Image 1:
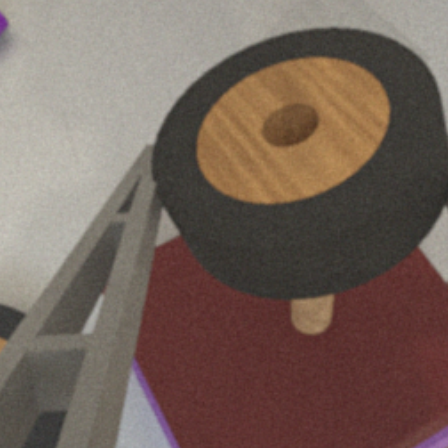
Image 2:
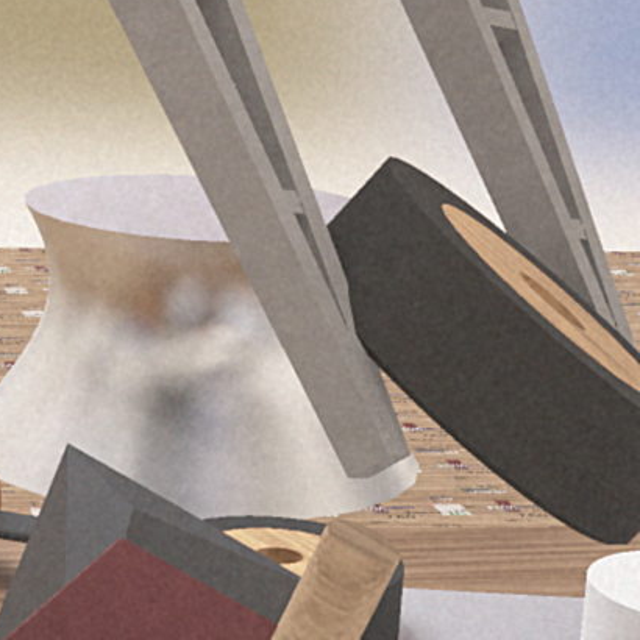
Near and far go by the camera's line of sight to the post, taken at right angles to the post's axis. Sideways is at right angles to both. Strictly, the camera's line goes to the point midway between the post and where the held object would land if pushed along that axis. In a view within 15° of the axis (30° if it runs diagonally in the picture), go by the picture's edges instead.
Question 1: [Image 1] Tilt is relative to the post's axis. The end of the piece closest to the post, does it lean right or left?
It leans right.
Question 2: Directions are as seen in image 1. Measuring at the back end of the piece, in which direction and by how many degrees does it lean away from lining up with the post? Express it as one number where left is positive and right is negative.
+16°
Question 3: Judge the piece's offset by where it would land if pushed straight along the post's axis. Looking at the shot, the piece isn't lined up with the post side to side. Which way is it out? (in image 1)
Left
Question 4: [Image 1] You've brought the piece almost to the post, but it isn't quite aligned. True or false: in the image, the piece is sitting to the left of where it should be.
True
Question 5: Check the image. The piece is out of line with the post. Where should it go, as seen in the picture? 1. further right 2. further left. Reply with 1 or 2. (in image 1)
1
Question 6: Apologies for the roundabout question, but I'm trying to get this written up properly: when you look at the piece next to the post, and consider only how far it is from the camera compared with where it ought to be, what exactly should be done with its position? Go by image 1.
Move it closer to the camera
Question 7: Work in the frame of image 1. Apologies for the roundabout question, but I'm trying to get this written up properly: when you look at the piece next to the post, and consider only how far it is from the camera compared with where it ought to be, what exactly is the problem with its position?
It's too far from the camera
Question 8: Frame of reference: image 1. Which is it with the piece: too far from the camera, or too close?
Too far from the camera, 2.2 mm.
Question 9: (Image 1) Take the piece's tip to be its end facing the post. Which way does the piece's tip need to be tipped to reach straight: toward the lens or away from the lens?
Away from the lens, by 9°.
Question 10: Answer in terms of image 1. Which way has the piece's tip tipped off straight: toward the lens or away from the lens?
Toward the lens, by 9°.
